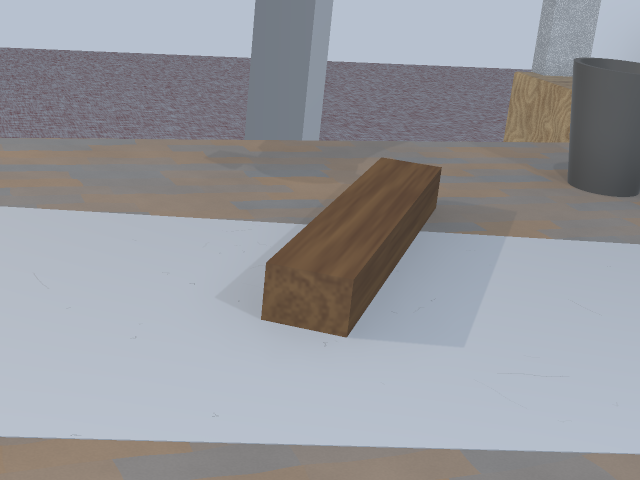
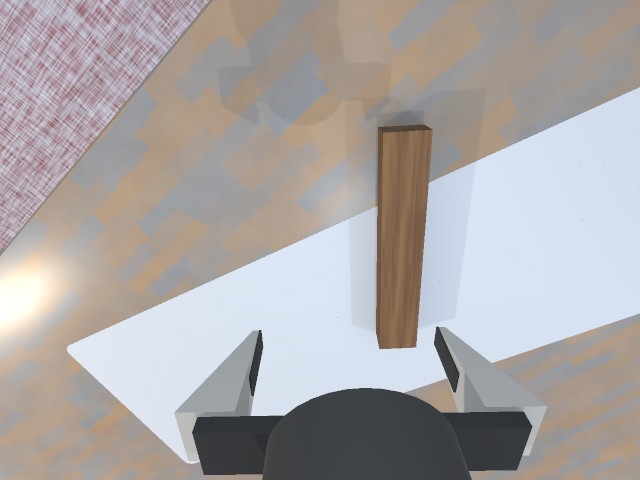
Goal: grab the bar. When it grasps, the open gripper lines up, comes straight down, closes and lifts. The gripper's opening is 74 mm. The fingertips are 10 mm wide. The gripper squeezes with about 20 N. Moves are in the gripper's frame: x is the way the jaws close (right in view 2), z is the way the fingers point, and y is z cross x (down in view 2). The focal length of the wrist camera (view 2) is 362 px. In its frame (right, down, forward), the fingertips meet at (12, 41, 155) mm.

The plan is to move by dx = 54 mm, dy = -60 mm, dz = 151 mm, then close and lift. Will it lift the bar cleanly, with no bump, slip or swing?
Yes.

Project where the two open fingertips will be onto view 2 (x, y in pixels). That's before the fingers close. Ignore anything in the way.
(357, 131) and (459, 128)

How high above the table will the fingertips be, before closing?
13 mm

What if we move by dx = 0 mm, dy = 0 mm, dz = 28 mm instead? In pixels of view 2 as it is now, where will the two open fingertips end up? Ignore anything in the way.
(270, 299) and (418, 296)

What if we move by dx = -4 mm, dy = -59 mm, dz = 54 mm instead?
(258, 168) and (409, 165)

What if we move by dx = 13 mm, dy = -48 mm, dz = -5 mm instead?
(282, 243) and (489, 239)

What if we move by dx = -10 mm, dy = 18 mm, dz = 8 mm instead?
(248, 356) and (405, 353)

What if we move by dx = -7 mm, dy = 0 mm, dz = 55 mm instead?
(263, 271) and (393, 268)

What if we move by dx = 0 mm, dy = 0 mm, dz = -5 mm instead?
(260, 346) and (438, 343)

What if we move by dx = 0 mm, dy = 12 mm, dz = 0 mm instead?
(265, 359) and (431, 356)

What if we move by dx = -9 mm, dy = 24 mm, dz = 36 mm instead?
(260, 327) and (395, 324)
